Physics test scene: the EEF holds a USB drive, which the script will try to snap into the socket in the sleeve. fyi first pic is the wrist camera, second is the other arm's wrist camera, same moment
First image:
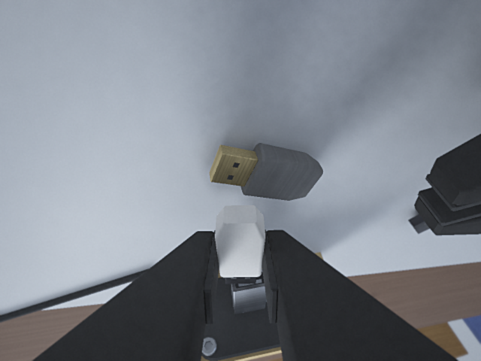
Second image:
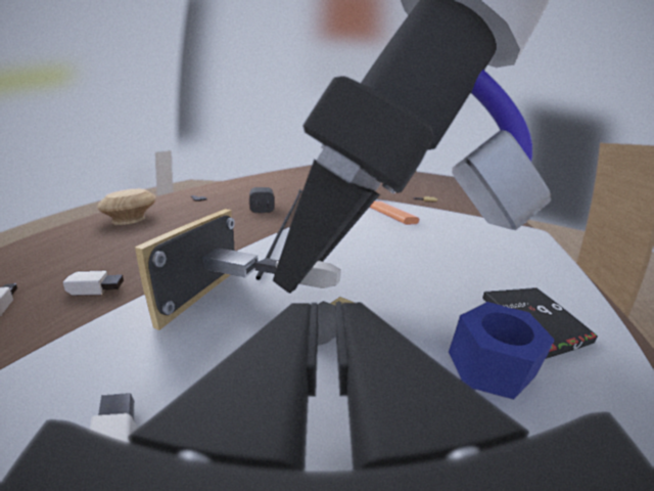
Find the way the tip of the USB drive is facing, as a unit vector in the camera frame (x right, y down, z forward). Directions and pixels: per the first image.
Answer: [0.01, 0.70, 0.71]
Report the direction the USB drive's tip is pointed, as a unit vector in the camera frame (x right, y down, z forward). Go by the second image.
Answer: [-0.96, -0.14, 0.23]
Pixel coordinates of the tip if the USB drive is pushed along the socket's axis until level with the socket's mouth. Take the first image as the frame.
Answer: (240, 281)
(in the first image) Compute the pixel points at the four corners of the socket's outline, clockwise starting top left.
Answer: (233, 276), (262, 271), (265, 282), (235, 288)
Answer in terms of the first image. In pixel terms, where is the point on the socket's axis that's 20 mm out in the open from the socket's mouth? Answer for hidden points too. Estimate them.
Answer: (250, 255)
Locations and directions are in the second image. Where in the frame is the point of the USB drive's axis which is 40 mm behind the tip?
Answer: (334, 276)
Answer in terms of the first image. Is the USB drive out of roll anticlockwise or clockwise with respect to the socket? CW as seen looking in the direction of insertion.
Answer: clockwise
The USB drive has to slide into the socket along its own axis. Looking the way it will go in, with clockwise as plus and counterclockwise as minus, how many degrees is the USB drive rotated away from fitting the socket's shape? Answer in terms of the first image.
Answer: +10°
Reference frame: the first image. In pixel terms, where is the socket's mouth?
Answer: (249, 279)
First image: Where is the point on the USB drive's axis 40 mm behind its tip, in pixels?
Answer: (239, 218)
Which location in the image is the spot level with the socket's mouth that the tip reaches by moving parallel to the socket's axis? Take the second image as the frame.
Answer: (255, 263)
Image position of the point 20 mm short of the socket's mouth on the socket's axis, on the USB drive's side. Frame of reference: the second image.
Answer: (287, 272)
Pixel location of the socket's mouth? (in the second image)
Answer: (251, 266)
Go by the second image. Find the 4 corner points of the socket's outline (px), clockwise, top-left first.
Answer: (245, 266), (257, 257), (257, 265), (246, 275)
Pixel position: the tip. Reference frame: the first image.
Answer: (240, 278)
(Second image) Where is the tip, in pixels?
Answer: (260, 264)
